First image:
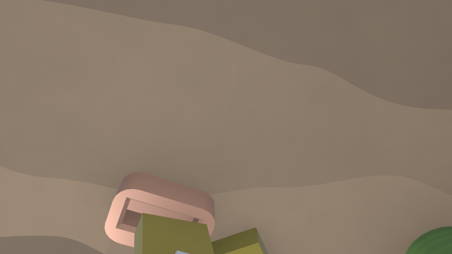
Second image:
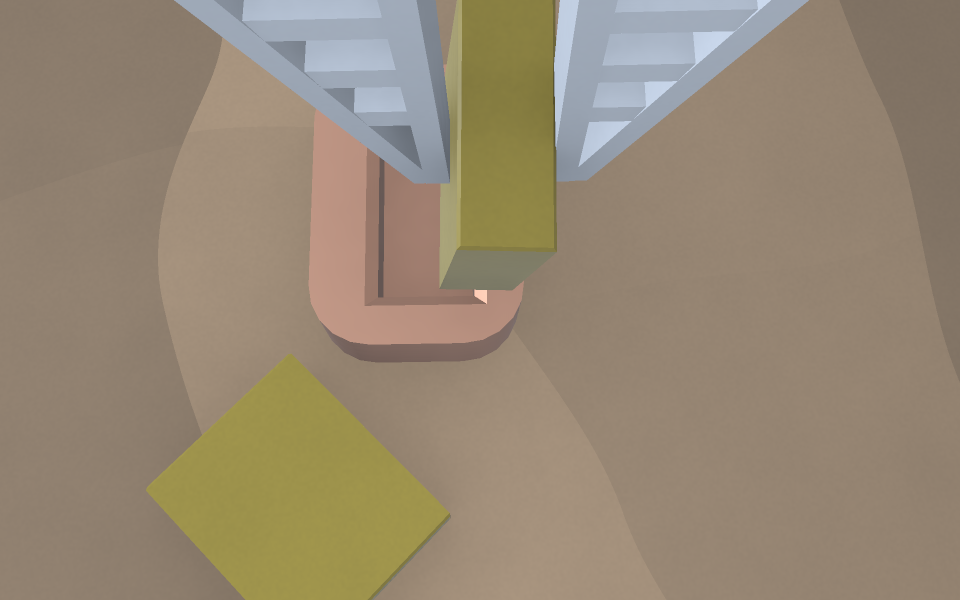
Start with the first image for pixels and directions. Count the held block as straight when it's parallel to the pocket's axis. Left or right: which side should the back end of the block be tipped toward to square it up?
Left
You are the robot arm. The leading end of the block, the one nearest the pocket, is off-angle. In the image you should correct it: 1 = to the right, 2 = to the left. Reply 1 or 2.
1
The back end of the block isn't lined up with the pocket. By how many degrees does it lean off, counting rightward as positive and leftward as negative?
+10°
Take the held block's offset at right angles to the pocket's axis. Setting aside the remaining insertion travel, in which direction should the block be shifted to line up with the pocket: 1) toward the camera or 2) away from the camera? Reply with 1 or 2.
2
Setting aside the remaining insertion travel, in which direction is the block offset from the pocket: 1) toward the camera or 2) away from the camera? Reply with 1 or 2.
1
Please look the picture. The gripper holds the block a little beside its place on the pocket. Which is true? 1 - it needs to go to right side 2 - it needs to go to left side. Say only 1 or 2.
2
